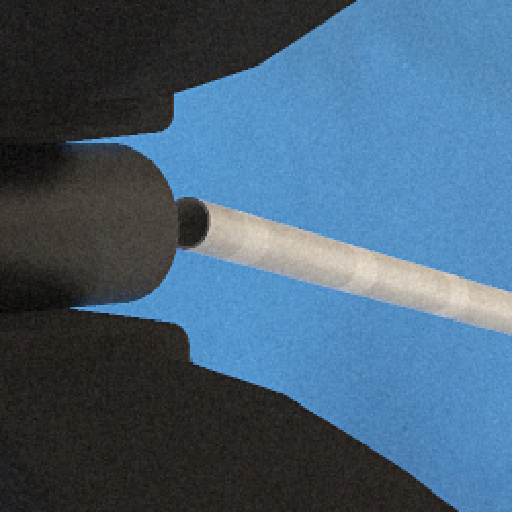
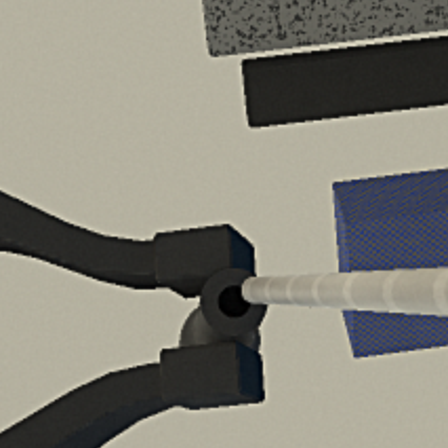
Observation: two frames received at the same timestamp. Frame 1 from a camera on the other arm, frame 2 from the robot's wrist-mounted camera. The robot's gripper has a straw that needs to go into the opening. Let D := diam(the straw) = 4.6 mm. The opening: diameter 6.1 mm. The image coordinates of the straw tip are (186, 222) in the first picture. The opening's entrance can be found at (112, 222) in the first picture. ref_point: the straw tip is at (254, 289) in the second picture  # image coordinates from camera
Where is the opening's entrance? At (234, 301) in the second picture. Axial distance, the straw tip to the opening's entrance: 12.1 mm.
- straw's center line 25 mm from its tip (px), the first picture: (342, 266)
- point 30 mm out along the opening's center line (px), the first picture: (341, 211)
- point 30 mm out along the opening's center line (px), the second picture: (246, 267)
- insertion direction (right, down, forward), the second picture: [-0.12, 0.31, 0.94]
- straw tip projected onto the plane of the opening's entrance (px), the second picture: (248, 302)
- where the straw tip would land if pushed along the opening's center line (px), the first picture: (86, 227)

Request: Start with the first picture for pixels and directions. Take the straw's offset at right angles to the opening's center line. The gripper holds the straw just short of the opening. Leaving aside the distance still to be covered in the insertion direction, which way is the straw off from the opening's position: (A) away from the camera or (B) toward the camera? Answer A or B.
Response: A

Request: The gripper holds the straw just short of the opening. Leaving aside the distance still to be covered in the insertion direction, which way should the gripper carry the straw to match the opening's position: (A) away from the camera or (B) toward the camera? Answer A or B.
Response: B

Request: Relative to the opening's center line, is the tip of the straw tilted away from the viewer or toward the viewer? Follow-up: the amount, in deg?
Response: 5° toward

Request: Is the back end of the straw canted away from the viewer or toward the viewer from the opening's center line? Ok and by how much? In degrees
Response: 5° away

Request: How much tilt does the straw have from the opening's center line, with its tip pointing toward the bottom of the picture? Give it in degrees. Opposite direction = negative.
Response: -11

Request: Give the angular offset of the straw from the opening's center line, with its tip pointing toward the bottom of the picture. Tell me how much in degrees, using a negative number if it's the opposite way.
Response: -11
